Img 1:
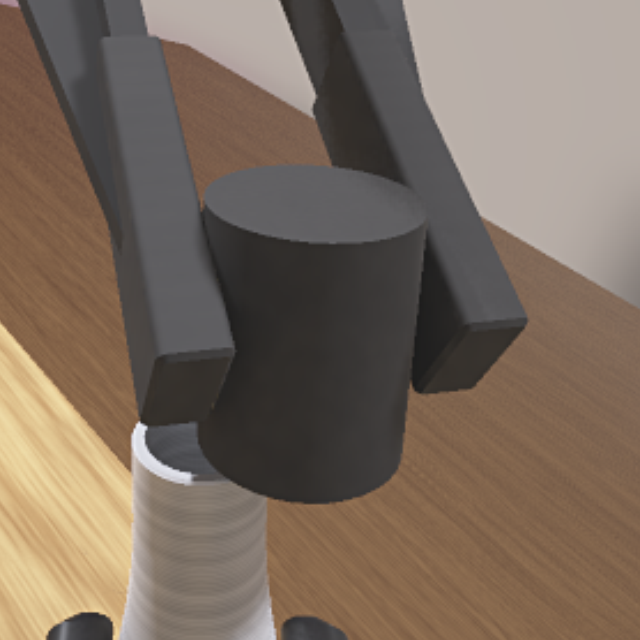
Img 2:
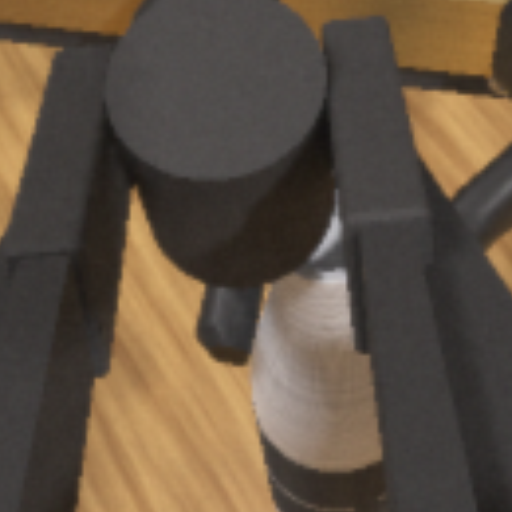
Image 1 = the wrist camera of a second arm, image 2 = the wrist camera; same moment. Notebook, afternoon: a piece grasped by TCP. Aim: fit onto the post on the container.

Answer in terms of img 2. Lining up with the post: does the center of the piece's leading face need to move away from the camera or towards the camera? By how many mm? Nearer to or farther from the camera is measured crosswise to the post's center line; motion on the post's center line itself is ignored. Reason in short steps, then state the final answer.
Img 2: leading end at (240, 203), post at (329, 222)
Img 1: leading end at (298, 438), post at (200, 436)
Let g be the gap along the axis, d the offset away from img 2's camera, and s the offset to the right in img 2
s ≈ -8.5 mm
In img 2 it looks 2.3 mm out along the axis: 0.45 g + 0.89 d + 0.06 s = 2.3
In img 1 it looks 0.1 mm out along the axis: 0.8 g - 0.57 d - 0.16 s = 0.1
Solving: g = 0.5 mm, d = 2.9 mm
So: Towards, 2.9 mm
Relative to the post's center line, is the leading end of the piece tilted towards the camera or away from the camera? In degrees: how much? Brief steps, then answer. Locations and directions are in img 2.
If it were straight, the piece would be seen about 28° from end-on
It's seen about 27° from end-on
Its back end leans 28 - 27 = 1° towards the camera, so its leading end points away from the camera
So: Away, 1 deg
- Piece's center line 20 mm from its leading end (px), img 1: (311, 238)
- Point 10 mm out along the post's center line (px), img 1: (202, 343)
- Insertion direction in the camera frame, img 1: [-0.01, 0.94, 0.33]
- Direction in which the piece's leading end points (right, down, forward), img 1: [-0.02, 0.95, 0.30]
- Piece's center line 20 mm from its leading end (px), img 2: (219, 101)
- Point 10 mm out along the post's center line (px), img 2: (327, 173)
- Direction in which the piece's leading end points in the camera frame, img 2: [0.10, 0.39, 0.92]
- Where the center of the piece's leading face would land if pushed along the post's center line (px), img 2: (241, 205)
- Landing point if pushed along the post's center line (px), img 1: (297, 442)
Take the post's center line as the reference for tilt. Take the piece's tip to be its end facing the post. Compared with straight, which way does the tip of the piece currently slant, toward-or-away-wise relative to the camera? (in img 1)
Toward the camera
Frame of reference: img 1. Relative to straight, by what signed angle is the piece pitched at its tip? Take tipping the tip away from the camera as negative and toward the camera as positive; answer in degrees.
+2°
